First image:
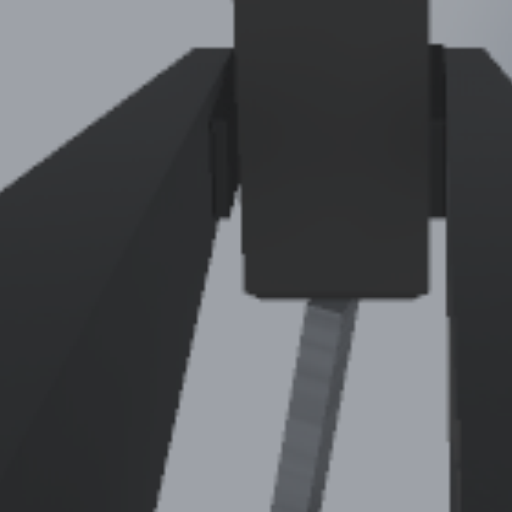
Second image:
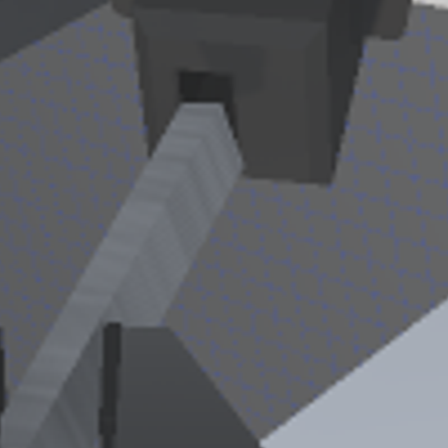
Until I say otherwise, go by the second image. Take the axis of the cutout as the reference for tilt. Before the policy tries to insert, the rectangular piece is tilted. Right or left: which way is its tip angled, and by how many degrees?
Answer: Right, 10 degrees
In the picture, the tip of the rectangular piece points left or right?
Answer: right
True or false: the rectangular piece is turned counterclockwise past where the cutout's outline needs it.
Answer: True
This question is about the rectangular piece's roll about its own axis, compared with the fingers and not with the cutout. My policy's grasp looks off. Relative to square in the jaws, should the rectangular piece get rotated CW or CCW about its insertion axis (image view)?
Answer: CW
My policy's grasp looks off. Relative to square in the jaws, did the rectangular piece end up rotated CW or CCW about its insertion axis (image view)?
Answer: CCW
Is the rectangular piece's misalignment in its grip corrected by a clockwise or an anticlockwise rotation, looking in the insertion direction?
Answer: Clockwise
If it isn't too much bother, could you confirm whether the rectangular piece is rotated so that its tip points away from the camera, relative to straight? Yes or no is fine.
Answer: No
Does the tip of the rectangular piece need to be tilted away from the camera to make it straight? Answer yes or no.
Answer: yes
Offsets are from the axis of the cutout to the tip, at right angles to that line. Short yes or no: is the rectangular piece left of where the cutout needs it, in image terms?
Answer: No
